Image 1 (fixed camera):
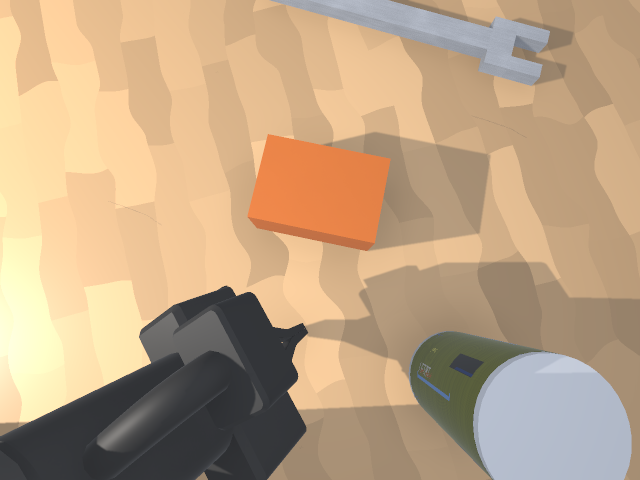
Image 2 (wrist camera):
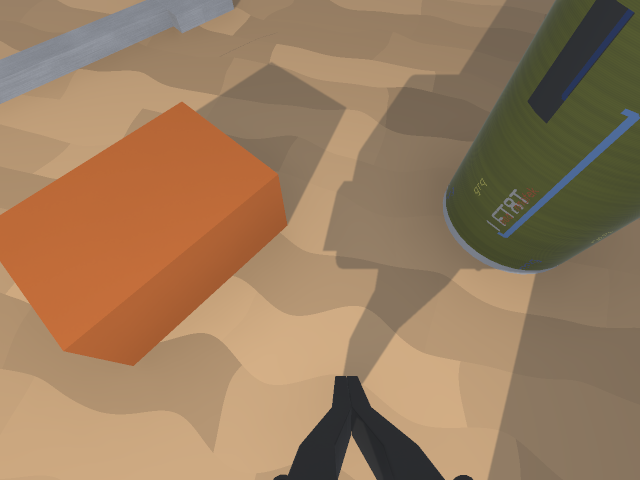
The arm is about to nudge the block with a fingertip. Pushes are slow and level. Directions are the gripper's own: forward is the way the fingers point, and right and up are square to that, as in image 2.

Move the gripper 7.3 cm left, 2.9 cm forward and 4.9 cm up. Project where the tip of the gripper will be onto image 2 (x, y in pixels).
(184, 253)

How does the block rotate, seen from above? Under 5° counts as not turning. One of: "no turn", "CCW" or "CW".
no turn

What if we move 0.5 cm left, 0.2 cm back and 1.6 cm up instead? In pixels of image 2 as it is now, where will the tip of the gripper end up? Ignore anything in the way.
(333, 349)

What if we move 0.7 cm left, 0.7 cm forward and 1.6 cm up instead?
(327, 341)
